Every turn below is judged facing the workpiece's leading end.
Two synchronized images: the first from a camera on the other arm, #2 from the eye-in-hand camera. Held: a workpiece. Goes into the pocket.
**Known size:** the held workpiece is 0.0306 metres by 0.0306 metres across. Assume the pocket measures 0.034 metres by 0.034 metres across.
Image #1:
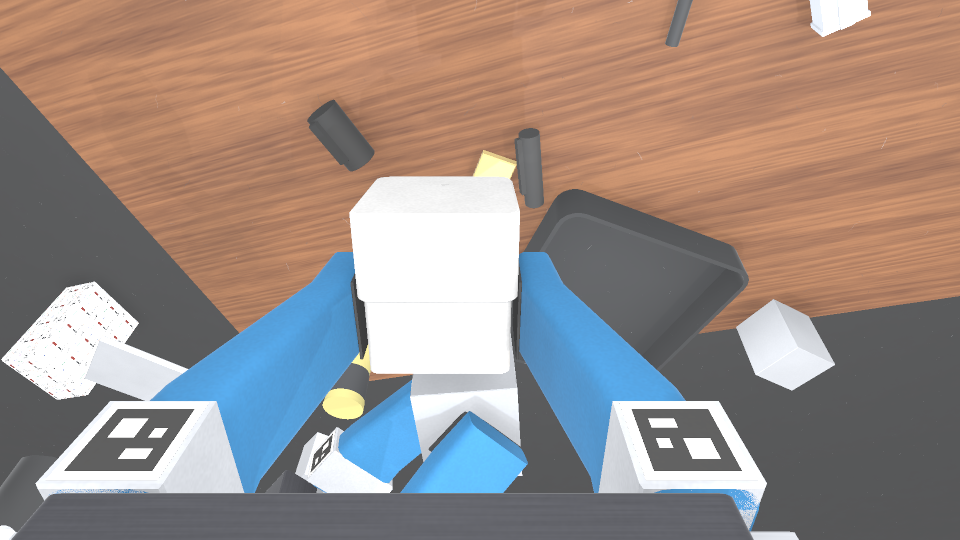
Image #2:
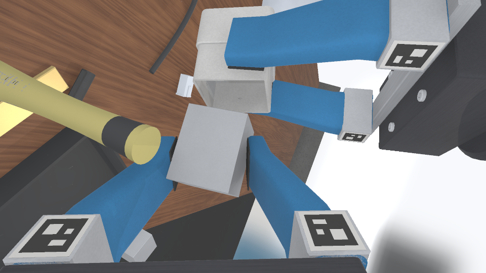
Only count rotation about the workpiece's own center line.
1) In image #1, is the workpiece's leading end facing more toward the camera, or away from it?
toward
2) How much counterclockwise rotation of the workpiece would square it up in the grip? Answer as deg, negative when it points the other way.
10
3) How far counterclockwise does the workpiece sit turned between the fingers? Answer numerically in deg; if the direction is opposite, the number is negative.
-10
